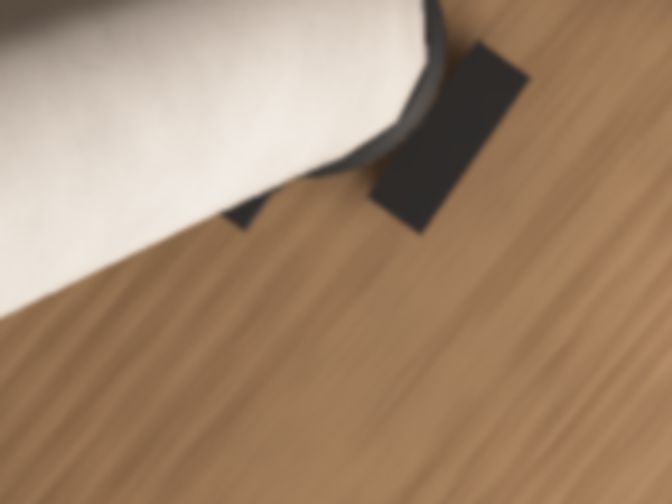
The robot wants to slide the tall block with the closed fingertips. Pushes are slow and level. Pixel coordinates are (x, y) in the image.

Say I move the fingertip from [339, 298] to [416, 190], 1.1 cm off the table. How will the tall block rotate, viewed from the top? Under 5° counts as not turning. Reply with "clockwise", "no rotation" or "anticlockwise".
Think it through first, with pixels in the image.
In the image, it goes mostly up.
The center of mass is at [451, 137].
The push's line passes through the center of mass.
Pushing up, through the center of mass, slides it with almost no turn.
Answer: no rotation
